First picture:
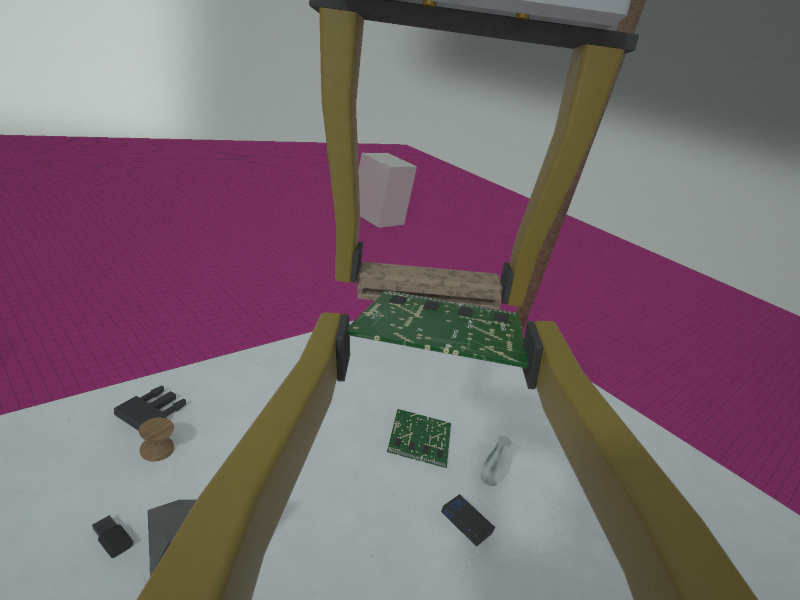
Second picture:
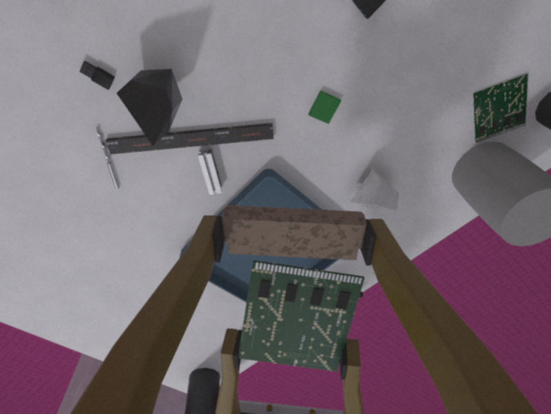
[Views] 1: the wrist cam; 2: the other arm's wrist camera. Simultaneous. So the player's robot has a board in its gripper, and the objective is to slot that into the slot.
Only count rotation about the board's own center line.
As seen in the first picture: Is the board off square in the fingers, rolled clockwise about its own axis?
Yes
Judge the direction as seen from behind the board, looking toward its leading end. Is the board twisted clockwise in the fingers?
Yes
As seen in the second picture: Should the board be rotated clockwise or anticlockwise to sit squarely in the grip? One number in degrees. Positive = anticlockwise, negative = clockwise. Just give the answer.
-5.8
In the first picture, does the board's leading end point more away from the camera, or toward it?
Away
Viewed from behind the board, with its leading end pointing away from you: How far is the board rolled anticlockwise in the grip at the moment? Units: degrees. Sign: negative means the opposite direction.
-5.8
